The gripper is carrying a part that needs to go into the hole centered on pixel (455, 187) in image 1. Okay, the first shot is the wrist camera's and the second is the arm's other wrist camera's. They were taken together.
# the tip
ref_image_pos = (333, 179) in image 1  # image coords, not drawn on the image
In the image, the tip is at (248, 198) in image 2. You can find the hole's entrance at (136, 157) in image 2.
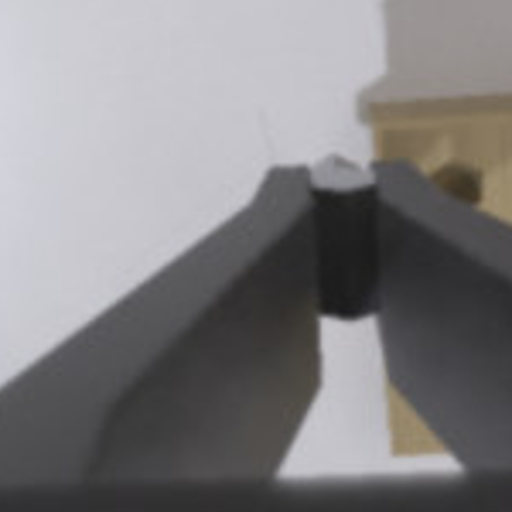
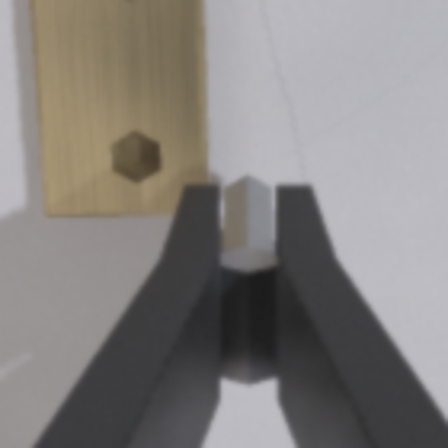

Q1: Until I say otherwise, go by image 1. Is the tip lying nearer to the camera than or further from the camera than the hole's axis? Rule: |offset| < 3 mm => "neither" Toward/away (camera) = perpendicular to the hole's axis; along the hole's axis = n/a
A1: Nearer
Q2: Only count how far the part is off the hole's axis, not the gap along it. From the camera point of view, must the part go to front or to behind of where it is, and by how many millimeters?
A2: To behind, 7 mm
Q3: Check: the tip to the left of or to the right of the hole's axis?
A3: Left
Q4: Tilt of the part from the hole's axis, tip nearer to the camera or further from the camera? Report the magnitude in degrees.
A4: 0°
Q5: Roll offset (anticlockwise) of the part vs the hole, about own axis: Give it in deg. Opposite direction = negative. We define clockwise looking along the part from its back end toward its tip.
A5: -1
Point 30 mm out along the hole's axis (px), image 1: (490, 275)
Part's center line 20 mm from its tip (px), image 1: (342, 237)
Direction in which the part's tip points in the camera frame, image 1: [0.06, -0.27, 0.96]
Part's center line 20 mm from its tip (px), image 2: (248, 253)
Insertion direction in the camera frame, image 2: [-0.01, -0.32, 0.95]
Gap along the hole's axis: 6 mm
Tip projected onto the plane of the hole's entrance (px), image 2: (248, 183)
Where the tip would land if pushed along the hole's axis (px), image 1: (331, 164)
